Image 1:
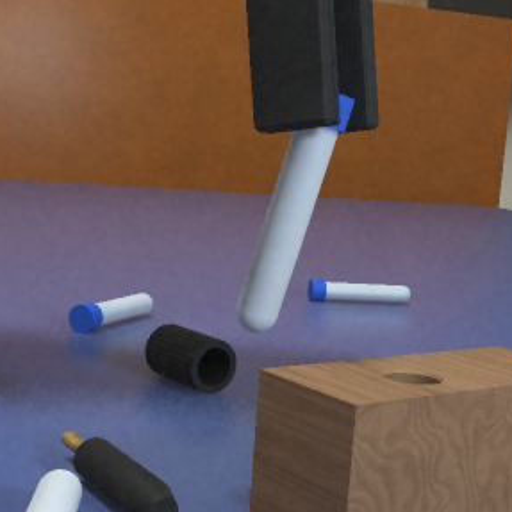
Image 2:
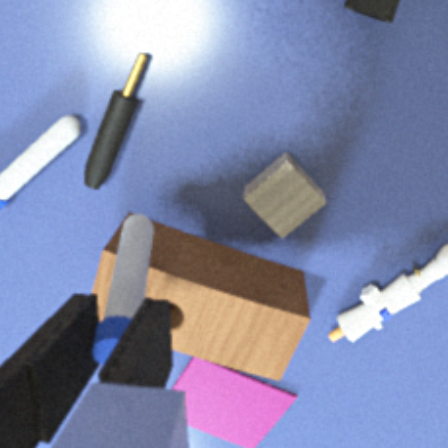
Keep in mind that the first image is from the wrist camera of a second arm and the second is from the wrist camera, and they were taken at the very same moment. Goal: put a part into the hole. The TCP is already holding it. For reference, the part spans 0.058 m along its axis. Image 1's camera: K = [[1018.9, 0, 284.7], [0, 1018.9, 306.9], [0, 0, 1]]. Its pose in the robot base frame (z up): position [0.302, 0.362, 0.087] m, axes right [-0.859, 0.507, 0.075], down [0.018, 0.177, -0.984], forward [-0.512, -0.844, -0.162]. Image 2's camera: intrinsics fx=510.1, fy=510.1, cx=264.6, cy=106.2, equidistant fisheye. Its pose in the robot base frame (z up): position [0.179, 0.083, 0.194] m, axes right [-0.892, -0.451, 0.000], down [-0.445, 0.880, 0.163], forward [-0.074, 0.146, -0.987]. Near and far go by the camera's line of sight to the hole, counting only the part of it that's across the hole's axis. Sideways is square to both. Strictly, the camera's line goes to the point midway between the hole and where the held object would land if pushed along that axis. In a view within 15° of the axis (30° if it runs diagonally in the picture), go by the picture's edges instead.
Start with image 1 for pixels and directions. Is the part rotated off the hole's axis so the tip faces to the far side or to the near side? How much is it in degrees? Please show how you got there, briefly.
If it were straight, the part would be seen about 79° from end-on
It's seen about 78° from end-on
Its rear end leans 79 - 78 = 1° to the near side, so its tip points to the far side
Final answer: 1 degree to the far side
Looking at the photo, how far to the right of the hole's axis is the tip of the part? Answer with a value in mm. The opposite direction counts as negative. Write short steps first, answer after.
Tip at (250, 331), hole at (411, 376)
Gap along the axis ≈ 4.3 mm
Pushed straight in, it lands at (249, 348)
Its miss has a component of 163.8 px left
Scale that way ≈ 4.41 px/mm
Offset = 163.8 / 4.41 = 37.1 mm
Final answer: -37.1
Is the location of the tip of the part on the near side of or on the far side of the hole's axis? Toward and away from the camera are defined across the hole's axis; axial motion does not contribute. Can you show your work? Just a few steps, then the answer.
Image 1: tip at (250, 331), hole at (411, 376)
Image 2: tip at (139, 220), hole at (166, 316)
Let g be the gap along the axis, d the offset away from image 1's camera, and s the offset to the right in image 1
s ≈ -37.1 mm
In image 1 it looks 6.7 mm out along the axis: 0.98 g + 0.22 d + 0.02 s = 6.7
In image 2 it looks -26.9 mm out along the axis: 0.57 g - 0.61 d + 0.55 s = -26.9
Solving: g = 4.3 mm, d = 14.7 mm
Final answer: far side
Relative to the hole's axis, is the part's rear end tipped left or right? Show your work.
Tip at (250, 331)
30 mm back along its center line: (290, 209)
If it were straight, that would be at (259, 202)
The difference has a component of 31.1 px right
At about 4.36 px/mm, that's 31.1 / 4.36 = 7.1 mm
Its rear end leans asin(7.1 / 30) = 14° that way, so its tip points left
Final answer: right
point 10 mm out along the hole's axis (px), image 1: (416, 331)
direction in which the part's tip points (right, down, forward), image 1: [-0.31, 0.93, 0.18]
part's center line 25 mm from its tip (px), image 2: (131, 269)
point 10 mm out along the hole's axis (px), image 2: (161, 331)
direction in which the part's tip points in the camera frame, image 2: [-0.11, -0.37, 0.92]
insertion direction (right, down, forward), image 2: [0.00, -0.16, 0.99]
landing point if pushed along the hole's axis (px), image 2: (142, 215)
